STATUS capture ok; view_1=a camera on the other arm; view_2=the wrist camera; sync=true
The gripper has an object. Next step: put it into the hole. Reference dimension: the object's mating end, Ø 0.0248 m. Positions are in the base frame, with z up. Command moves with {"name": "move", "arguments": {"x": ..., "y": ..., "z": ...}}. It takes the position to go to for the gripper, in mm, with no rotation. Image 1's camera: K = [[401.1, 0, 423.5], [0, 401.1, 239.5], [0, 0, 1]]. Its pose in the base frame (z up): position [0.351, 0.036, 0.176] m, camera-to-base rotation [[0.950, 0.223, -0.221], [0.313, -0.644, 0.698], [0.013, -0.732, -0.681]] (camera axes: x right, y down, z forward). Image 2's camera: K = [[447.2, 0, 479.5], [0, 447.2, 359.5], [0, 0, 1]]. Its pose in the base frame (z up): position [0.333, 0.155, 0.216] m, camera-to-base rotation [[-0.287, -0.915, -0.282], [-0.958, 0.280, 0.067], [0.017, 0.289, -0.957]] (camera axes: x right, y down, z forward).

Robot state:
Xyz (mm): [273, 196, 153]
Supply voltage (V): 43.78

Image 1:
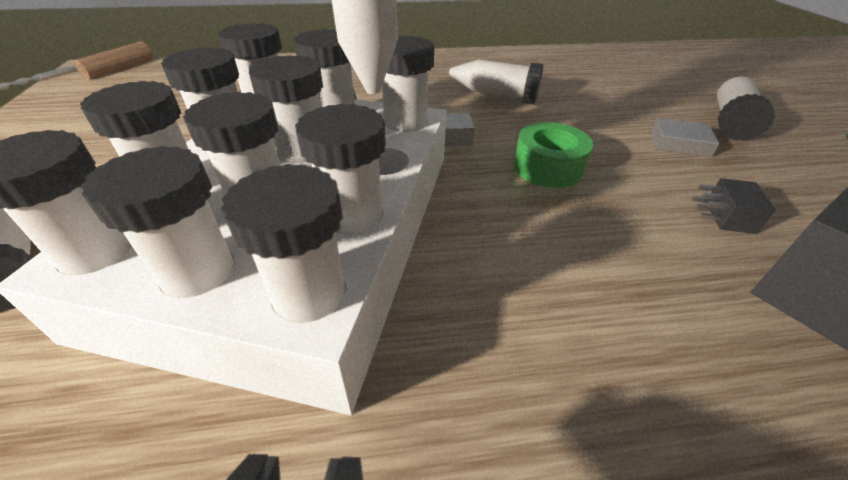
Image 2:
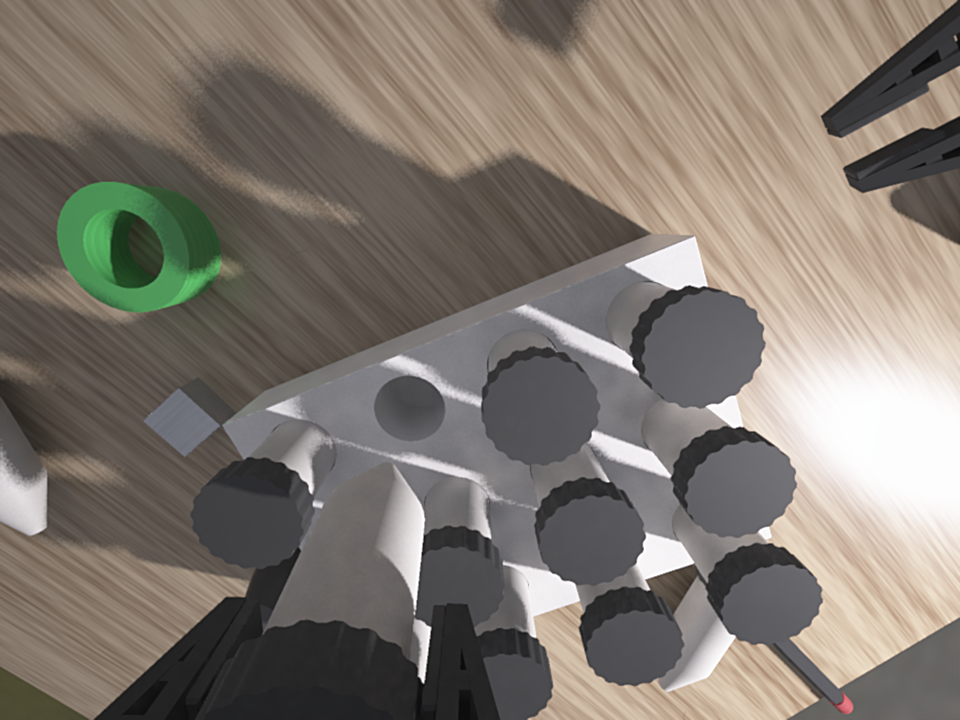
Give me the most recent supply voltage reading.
43.78 V

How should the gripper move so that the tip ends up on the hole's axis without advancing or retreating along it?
{"name": "move", "arguments": {"x": 277, "y": 192, "z": 153}}
